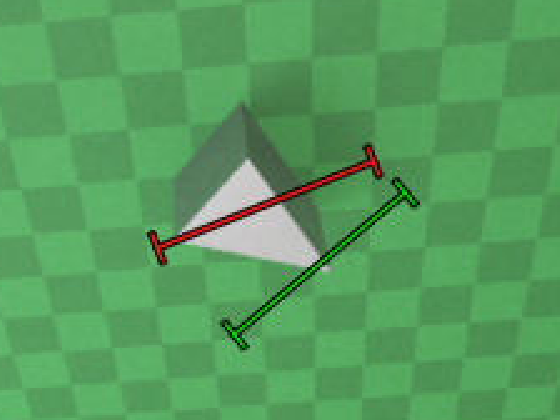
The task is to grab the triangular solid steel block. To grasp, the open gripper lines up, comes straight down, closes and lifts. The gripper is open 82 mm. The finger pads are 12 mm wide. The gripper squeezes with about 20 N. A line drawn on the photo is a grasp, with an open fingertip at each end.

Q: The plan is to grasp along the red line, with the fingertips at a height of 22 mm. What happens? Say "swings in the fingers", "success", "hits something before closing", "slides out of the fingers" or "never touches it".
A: success
